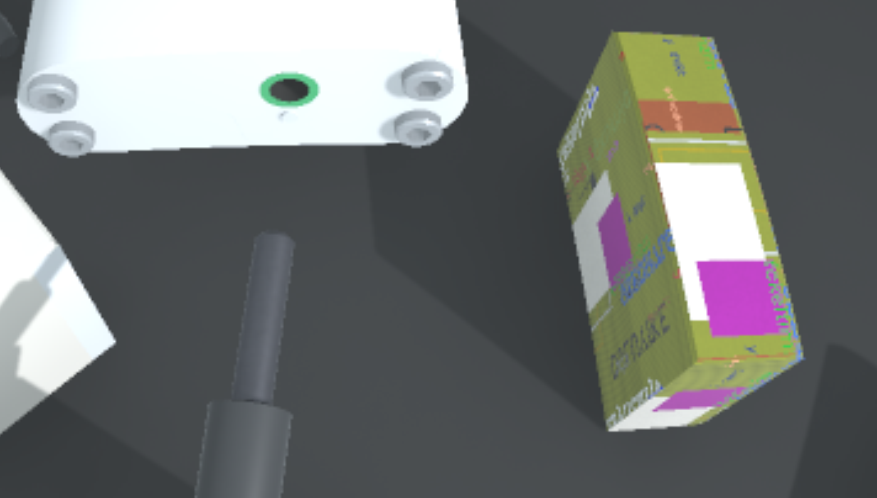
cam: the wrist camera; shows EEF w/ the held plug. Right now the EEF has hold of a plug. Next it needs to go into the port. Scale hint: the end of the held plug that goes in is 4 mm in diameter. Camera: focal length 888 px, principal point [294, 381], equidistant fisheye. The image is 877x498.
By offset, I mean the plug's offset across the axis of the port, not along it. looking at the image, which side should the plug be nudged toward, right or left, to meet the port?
right
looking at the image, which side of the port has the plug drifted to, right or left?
left
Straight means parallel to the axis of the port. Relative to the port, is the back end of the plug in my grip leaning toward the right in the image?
No
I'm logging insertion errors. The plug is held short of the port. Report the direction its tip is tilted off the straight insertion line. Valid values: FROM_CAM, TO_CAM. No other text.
TO_CAM
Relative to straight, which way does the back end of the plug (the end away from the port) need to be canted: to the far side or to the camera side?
Camera side
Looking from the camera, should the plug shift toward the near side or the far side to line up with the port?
Far side
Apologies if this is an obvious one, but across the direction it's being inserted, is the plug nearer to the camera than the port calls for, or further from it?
nearer
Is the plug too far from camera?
No
